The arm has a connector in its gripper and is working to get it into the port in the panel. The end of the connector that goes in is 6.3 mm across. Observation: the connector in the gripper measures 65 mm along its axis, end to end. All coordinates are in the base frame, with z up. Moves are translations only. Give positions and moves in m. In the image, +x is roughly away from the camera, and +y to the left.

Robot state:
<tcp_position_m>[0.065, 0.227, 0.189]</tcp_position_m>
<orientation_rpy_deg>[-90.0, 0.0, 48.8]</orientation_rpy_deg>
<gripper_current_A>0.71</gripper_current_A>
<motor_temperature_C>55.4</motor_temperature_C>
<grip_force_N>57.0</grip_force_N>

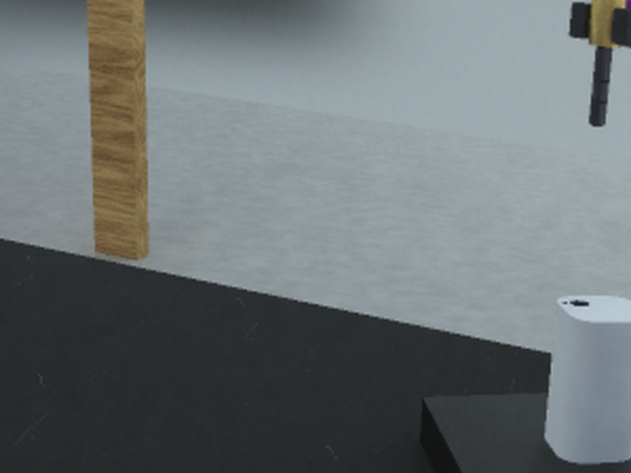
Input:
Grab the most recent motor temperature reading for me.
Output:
55.4 C
